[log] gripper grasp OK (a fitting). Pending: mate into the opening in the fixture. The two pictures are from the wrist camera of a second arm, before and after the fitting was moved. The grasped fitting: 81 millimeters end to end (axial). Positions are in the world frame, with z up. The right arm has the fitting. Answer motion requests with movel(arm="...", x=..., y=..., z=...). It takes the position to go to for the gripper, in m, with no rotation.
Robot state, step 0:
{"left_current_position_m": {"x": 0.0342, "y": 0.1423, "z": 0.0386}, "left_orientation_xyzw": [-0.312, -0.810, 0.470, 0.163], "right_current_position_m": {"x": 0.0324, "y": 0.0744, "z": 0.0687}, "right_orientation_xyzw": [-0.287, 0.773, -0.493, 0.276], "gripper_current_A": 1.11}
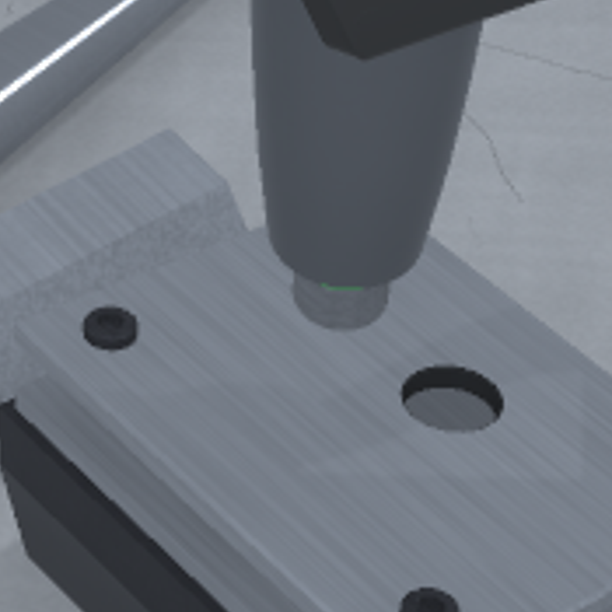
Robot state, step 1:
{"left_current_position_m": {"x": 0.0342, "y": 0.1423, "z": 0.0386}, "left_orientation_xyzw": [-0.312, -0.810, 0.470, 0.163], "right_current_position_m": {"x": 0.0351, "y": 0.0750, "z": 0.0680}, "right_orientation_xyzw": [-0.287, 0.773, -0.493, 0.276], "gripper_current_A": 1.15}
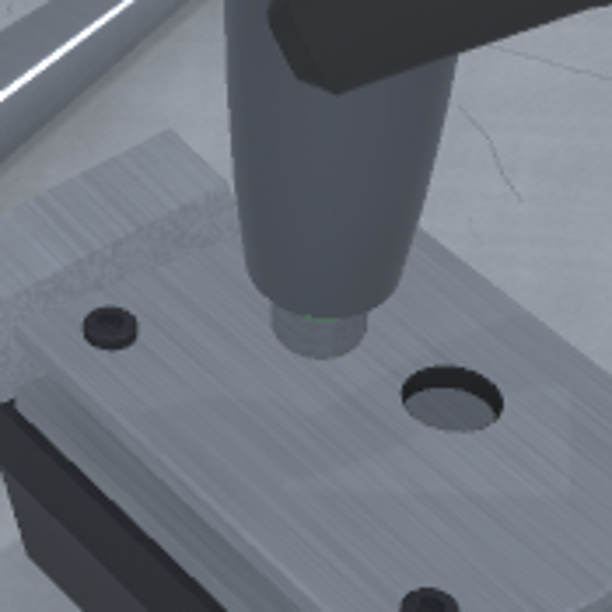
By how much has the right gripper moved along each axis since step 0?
{"x": 0.0027, "y": 0.0006, "z": -0.0007}
